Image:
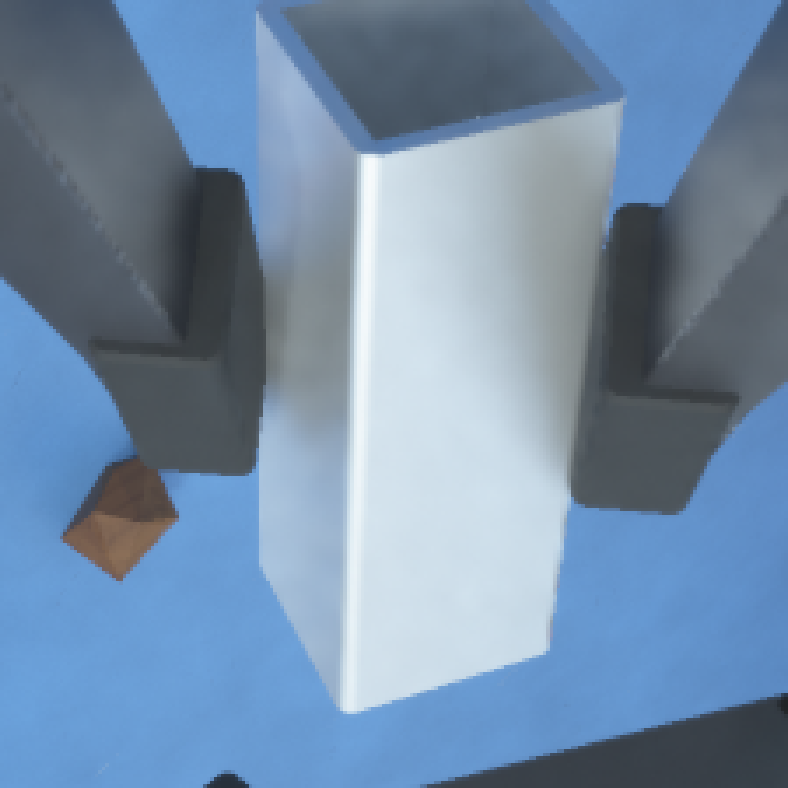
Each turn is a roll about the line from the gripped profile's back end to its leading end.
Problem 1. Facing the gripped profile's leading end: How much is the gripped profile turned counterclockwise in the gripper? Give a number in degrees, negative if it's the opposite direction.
-29

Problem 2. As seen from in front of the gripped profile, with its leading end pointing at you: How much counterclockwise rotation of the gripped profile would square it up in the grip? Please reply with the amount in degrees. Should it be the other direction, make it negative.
29

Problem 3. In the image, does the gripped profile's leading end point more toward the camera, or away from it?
Away

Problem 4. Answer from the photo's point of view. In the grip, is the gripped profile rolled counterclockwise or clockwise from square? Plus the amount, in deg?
29° counterclockwise
